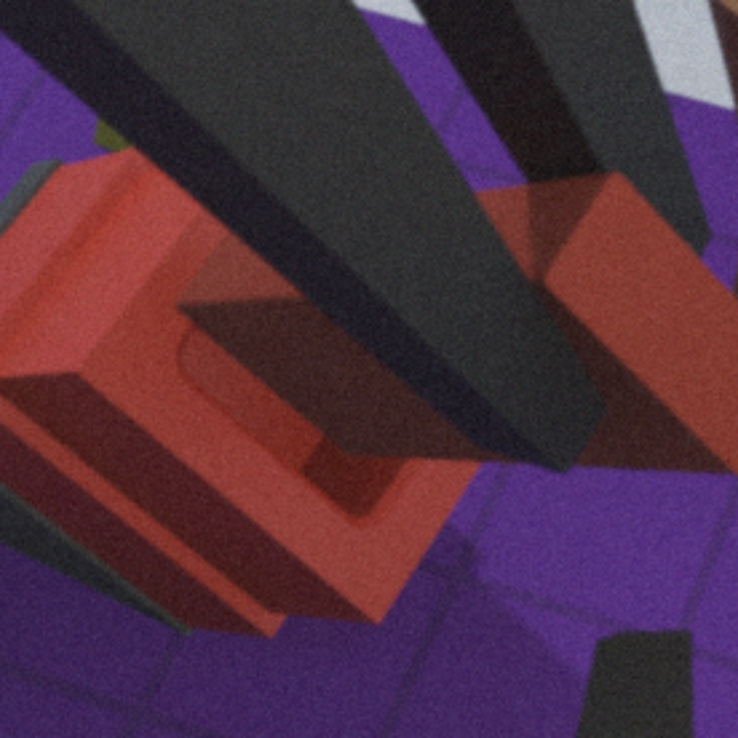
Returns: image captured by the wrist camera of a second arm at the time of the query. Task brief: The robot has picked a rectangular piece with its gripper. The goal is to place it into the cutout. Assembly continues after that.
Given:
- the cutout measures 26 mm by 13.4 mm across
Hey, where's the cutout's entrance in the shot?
(313, 393)
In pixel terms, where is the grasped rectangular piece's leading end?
(294, 341)
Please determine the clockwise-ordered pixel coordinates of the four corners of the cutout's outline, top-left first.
(257, 252), (437, 422), (368, 527), (176, 361)
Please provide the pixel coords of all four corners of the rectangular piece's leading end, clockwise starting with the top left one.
(236, 219), (407, 373), (350, 458), (172, 305)
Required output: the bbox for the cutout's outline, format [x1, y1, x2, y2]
[176, 252, 437, 527]
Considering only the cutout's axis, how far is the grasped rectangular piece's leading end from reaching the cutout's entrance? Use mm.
6.6 mm
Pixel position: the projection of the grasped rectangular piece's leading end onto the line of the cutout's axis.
(349, 391)
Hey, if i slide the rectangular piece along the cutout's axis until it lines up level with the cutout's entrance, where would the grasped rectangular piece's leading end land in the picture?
(259, 344)
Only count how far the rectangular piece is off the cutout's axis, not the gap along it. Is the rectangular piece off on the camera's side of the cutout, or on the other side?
the camera's side
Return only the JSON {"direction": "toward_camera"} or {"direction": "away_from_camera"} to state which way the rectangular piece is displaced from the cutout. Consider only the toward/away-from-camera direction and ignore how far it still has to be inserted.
{"direction": "toward_camera"}
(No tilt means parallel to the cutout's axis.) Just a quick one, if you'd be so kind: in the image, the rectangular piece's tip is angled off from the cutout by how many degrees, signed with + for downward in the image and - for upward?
-2°
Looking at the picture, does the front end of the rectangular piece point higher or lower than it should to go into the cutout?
higher
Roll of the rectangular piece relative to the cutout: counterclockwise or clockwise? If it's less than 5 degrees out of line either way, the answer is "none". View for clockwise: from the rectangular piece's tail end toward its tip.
none
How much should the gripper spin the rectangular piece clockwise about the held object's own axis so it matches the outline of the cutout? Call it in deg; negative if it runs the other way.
+1
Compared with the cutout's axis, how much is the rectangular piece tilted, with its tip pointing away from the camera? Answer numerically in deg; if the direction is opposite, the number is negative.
+1
